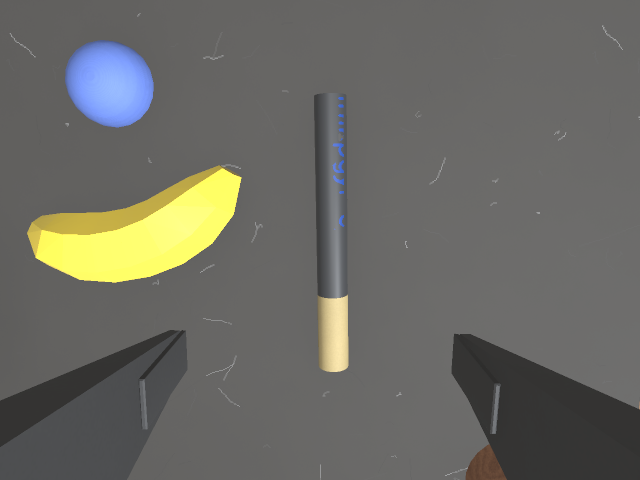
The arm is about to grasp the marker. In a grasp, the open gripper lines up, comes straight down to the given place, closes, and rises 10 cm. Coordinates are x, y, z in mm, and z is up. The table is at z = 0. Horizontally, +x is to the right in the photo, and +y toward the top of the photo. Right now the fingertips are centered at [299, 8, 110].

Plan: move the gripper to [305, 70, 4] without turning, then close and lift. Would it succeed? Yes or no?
Yes

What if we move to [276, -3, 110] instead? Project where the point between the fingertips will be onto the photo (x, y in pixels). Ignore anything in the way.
[239, 386]

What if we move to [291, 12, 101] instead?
[292, 323]

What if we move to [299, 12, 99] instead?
[319, 324]

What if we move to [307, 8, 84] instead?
[341, 319]
